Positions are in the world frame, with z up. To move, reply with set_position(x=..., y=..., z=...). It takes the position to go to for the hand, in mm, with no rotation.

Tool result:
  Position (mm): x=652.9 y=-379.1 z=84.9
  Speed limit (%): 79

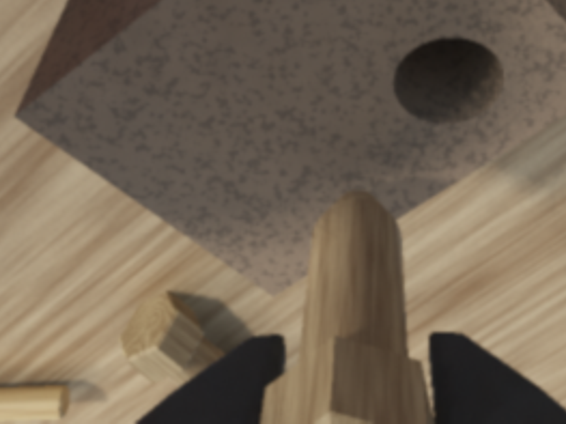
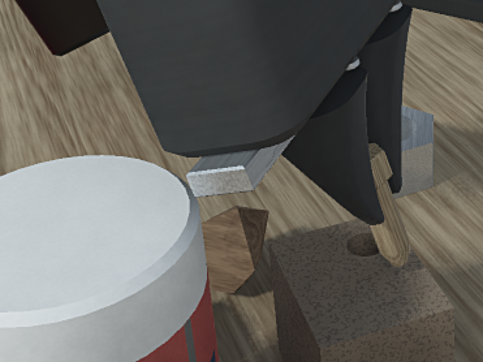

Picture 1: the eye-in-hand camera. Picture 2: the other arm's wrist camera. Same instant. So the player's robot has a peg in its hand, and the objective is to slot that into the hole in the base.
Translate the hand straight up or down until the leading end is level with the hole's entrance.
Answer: set_position(x=652.9, y=-379.1, z=81.0)
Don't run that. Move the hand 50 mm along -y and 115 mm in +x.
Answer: set_position(x=767.9, y=-429.1, z=84.9)
